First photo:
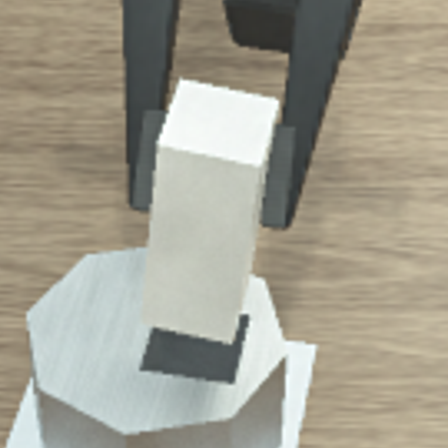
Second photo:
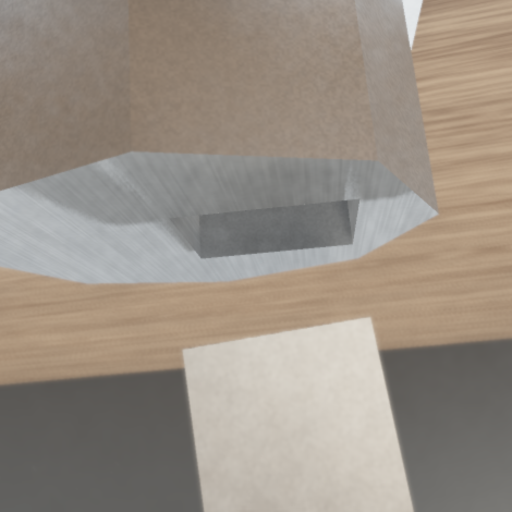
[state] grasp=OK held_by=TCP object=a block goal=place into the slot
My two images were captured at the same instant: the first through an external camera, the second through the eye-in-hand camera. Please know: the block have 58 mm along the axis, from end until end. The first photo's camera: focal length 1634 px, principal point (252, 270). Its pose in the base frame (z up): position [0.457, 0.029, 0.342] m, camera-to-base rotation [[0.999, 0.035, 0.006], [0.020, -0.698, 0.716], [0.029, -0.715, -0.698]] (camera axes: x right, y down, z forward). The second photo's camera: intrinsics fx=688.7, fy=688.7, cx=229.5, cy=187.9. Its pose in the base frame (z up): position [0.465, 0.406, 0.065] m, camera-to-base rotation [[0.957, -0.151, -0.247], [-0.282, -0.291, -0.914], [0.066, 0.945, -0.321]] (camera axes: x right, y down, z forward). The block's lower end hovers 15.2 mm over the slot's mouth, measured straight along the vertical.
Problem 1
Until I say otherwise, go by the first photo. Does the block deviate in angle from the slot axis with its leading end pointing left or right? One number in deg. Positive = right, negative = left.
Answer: -4.9
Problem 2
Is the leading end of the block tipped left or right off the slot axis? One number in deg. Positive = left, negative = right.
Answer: 4.9
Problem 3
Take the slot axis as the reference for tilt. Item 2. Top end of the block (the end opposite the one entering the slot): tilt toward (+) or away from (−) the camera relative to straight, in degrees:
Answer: 1.8°
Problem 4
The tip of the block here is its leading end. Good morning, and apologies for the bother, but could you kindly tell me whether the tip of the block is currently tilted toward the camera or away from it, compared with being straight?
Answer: Away
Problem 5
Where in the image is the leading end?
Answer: (196, 300)
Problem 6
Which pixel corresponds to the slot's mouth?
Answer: (196, 342)
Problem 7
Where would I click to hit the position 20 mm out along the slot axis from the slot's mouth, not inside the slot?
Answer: (196, 285)
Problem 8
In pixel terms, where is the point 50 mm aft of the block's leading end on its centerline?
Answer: (216, 149)
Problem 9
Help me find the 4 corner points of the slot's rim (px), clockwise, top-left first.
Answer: (159, 301), (251, 315), (234, 384), (138, 370)
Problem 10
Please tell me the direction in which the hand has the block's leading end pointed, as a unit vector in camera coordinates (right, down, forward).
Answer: [-0.11, 0.69, 0.72]
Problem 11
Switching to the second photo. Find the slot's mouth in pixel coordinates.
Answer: (270, 232)
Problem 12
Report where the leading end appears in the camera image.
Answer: (280, 341)
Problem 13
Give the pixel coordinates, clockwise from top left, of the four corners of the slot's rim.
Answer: (169, 218), (359, 198), (352, 244), (201, 258)
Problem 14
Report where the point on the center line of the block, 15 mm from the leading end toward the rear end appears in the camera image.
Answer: (301, 458)
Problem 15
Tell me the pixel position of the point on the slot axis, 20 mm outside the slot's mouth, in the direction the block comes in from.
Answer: (283, 377)
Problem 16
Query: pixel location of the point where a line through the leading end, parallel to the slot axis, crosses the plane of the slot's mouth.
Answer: (270, 233)
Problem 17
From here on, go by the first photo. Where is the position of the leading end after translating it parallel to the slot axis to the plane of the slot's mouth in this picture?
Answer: (195, 343)
